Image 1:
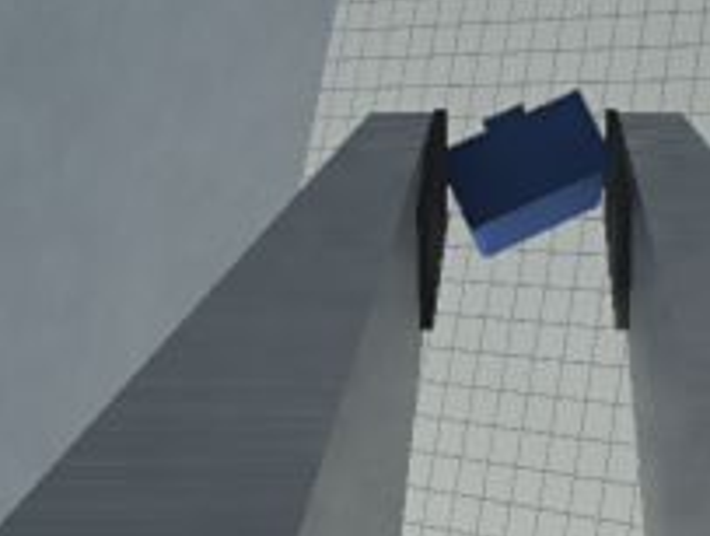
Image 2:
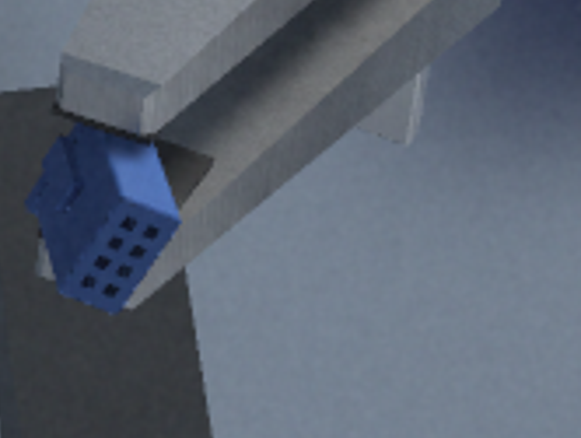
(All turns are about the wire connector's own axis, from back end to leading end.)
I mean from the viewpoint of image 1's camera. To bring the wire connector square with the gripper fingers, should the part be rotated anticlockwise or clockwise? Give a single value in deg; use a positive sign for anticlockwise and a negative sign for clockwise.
-25
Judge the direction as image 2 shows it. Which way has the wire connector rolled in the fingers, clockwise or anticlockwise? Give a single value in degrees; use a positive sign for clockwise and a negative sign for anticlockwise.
25
